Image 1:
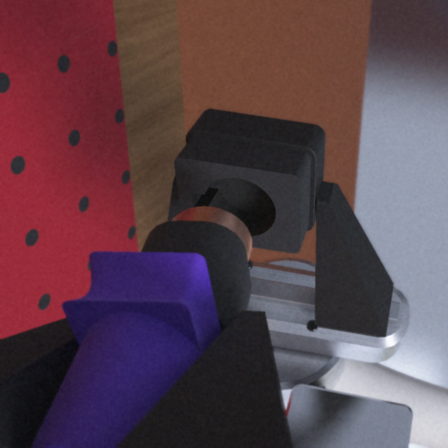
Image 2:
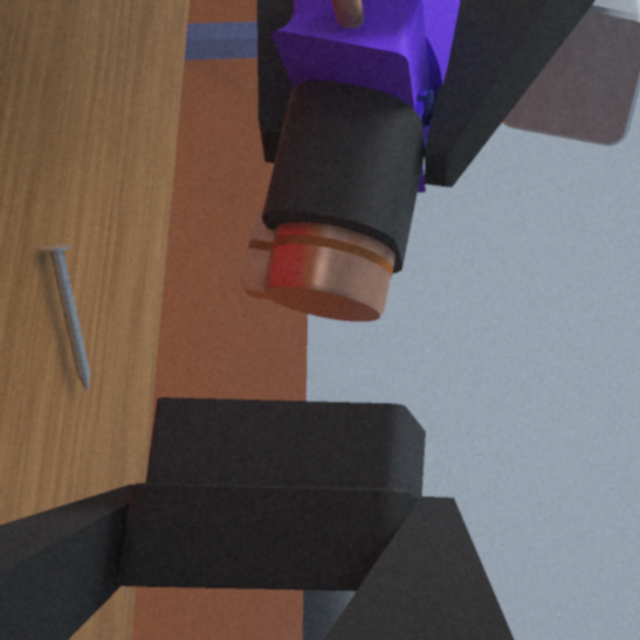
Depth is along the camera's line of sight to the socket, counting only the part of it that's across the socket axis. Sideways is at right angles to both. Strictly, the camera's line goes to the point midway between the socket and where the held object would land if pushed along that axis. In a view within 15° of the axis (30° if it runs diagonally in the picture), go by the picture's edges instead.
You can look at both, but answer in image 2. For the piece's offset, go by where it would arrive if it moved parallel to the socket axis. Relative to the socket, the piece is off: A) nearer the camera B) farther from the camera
B
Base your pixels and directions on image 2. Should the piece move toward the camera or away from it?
toward
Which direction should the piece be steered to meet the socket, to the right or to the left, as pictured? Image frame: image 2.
It should be steered to the left.
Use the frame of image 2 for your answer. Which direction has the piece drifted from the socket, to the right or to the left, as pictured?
It has drifted to the right.
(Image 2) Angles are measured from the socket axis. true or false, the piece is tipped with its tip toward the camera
false
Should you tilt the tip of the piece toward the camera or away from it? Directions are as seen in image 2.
toward
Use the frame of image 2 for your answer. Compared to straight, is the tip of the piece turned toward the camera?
No
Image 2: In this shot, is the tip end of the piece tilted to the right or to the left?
It's tilted to the left.
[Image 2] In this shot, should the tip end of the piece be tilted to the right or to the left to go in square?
It should be tilted to the right.
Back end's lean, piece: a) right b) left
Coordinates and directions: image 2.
a
